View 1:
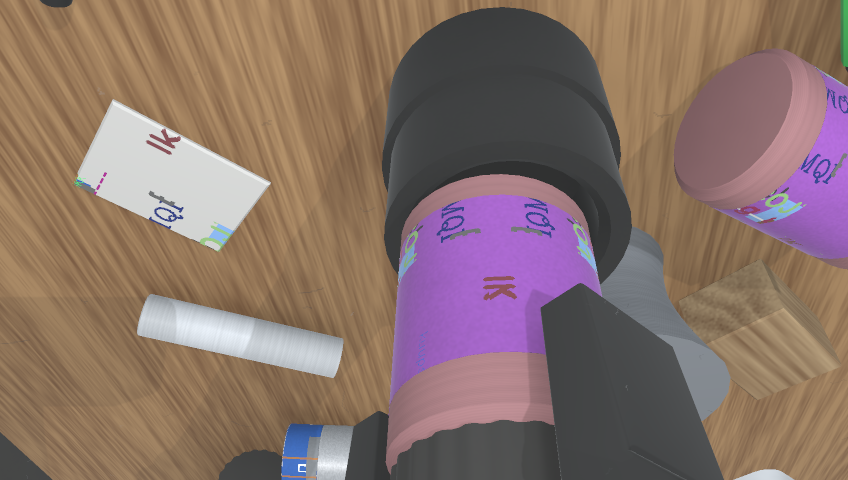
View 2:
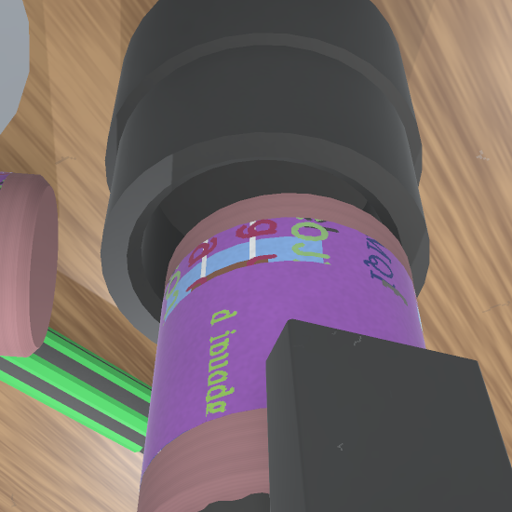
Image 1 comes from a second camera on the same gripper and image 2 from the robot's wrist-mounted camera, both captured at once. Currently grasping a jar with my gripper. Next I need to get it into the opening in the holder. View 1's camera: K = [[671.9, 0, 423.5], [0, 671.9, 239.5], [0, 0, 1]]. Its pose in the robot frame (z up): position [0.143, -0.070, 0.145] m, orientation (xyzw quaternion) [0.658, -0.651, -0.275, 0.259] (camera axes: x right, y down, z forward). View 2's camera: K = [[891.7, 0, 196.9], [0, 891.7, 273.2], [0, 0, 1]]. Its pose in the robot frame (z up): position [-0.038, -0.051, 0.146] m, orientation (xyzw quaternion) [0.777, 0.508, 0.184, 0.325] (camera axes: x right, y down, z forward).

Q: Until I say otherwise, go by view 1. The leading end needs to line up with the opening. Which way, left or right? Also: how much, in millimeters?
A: right, 2.4 mm
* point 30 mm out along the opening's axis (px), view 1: (517, 364)
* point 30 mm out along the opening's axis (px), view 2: (265, 430)
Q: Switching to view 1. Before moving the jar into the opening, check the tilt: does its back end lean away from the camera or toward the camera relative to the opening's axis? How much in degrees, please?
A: away, 2 deg
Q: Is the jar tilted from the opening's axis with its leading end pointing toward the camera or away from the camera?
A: toward
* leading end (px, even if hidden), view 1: (493, 237)
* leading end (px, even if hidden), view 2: (287, 282)
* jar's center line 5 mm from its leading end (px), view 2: (287, 305)
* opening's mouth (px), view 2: (263, 267)
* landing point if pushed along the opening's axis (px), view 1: (493, 231)
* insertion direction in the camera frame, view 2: [0.04, -0.69, 0.72]
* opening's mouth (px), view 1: (506, 240)
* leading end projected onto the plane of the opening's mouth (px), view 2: (286, 274)
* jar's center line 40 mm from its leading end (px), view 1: (504, 423)
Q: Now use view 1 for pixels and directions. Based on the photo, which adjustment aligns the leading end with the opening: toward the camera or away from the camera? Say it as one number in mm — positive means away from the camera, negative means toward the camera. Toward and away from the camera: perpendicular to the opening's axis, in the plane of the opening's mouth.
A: 2.9
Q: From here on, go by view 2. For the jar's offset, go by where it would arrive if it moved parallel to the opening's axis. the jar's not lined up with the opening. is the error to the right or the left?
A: to the right
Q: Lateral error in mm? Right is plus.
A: 3.5 mm
